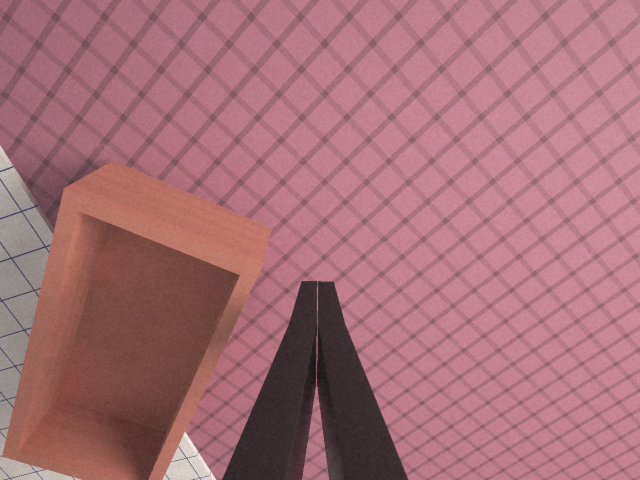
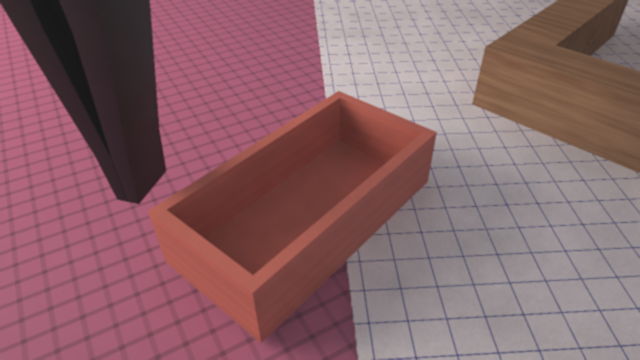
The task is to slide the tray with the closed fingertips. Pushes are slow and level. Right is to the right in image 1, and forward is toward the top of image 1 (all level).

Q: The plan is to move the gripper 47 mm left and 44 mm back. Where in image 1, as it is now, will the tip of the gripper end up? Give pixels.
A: (166, 428)

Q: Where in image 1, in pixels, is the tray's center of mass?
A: (138, 338)

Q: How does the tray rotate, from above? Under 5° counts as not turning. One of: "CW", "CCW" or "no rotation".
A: CW
